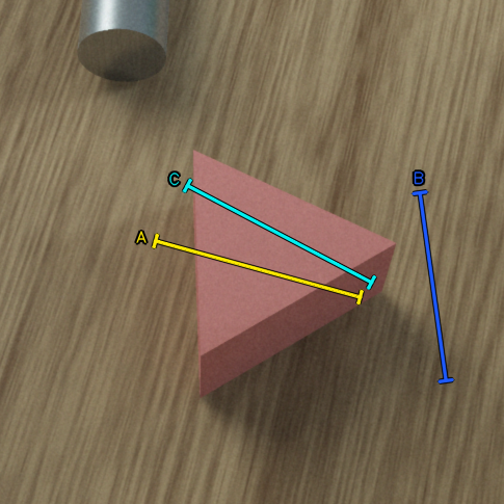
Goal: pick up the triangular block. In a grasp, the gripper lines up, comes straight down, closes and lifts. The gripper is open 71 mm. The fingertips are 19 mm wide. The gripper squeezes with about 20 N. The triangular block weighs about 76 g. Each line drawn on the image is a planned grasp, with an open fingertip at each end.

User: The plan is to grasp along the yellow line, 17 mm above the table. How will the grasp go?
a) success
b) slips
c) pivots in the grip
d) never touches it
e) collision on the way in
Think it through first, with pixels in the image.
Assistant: Open fingertips: [155, 240] and [360, 297]
Way in: a finger hits the triangular block at [375, 246].
Answer: e
